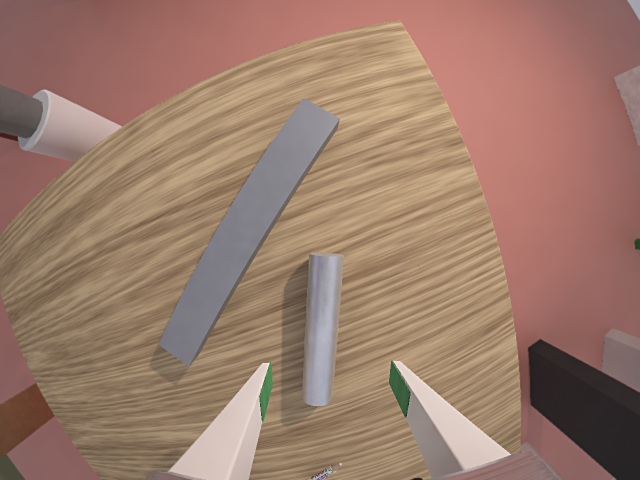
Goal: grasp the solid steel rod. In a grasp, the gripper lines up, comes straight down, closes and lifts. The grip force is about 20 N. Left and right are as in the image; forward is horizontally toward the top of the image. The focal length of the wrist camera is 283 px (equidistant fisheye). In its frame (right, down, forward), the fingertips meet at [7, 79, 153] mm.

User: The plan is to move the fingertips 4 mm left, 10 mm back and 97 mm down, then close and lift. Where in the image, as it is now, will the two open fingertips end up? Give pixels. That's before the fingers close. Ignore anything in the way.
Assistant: [283, 331] and [359, 331]

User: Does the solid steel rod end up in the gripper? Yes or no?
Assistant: Yes
